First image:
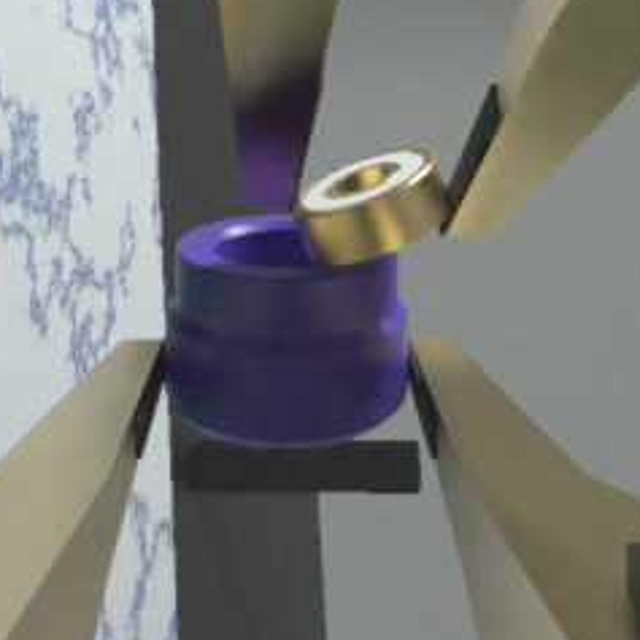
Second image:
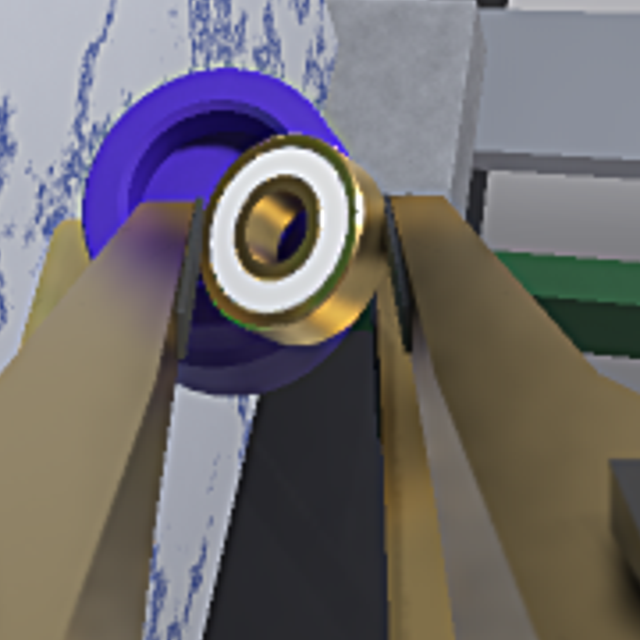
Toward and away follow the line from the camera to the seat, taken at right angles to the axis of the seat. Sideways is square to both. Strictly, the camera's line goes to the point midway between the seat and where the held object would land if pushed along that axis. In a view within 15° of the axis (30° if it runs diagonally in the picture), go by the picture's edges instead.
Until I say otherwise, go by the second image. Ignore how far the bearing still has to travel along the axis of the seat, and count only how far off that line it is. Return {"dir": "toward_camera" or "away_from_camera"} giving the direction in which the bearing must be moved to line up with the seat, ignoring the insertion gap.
{"dir": "away_from_camera"}

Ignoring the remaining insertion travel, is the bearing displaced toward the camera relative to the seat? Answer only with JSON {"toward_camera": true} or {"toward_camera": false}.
{"toward_camera": true}

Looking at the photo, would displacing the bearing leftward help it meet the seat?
Yes

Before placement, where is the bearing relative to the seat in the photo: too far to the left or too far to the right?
It's too far to the right.

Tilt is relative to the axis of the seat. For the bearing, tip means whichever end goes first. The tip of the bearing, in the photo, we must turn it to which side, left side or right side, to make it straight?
left

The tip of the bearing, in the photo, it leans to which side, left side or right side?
right
